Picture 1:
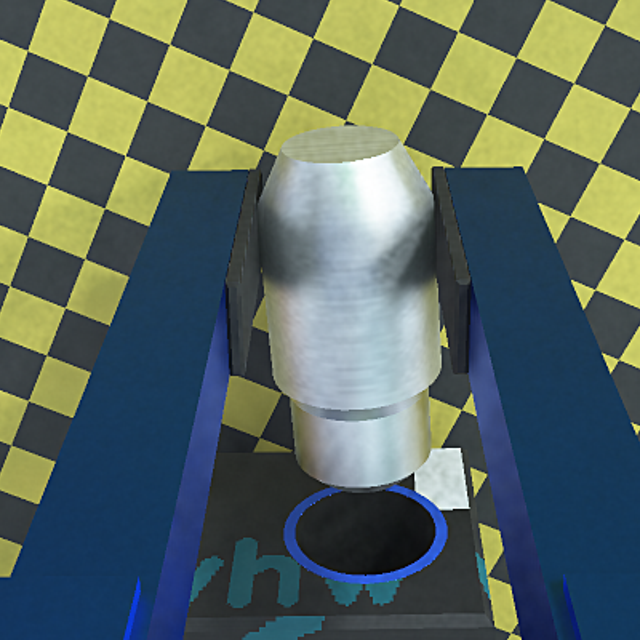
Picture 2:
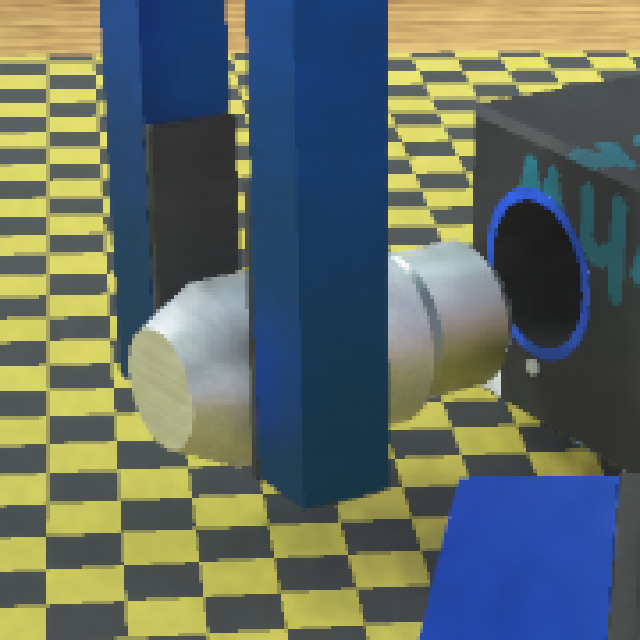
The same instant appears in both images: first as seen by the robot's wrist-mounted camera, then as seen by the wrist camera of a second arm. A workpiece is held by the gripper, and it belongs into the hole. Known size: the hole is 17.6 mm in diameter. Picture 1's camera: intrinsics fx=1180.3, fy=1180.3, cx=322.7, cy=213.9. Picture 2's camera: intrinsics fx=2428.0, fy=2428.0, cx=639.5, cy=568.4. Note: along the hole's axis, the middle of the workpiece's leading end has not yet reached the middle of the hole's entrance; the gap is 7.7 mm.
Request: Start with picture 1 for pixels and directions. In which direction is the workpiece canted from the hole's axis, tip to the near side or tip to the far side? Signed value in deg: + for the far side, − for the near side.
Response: 0
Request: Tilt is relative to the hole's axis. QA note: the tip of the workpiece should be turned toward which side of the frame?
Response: Left
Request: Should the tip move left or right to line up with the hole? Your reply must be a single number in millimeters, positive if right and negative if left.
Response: -0.2
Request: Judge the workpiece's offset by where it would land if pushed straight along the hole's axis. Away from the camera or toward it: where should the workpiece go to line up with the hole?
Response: Toward it
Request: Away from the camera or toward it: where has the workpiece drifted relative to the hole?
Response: Away from it
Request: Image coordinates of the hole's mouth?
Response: [365, 529]
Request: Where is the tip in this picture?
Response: [364, 465]
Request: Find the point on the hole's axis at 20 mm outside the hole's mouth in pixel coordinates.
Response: [360, 389]
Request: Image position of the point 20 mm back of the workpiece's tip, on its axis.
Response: [353, 320]
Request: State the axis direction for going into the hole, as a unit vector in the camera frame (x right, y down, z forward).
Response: [0.04, 0.93, 0.37]
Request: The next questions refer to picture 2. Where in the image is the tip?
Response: [481, 308]
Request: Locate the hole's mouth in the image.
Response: [537, 274]
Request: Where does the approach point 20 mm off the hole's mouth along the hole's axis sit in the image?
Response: [392, 307]
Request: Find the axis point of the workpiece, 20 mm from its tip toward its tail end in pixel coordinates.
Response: [336, 345]
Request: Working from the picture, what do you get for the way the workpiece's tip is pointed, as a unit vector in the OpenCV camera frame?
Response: [0.76, -0.27, 0.59]
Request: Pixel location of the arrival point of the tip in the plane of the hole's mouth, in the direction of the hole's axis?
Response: [535, 296]
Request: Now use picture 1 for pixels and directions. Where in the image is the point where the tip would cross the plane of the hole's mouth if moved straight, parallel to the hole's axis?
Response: [366, 516]
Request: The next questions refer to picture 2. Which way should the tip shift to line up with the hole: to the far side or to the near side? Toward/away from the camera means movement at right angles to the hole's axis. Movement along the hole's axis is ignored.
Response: Near side
